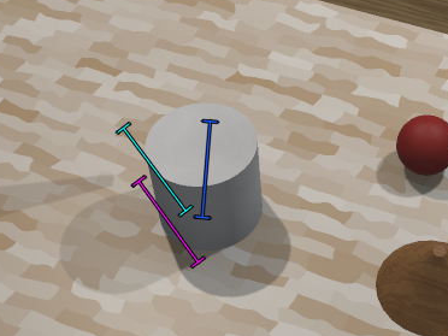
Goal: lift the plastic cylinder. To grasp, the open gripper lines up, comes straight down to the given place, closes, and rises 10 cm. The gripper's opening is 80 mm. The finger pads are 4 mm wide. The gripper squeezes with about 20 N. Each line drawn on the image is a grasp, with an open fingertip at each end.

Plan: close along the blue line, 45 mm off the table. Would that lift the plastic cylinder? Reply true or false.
true
